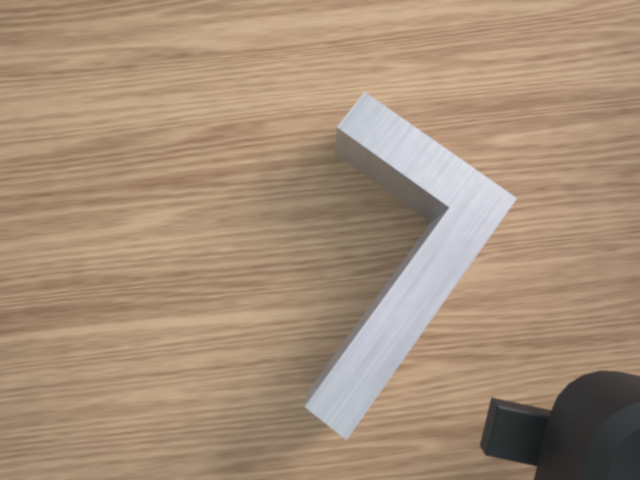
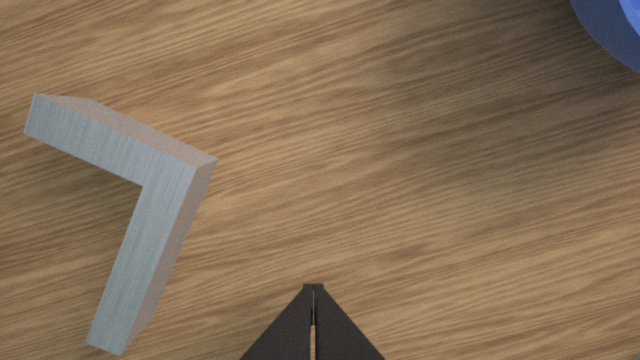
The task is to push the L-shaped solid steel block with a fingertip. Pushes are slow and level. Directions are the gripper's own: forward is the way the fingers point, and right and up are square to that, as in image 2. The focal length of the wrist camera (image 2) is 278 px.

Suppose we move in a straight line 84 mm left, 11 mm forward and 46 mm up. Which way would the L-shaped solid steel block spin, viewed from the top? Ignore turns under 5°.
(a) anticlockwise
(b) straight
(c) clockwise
a

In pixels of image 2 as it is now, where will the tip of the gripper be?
(136, 202)

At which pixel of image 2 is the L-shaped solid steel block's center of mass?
(142, 213)
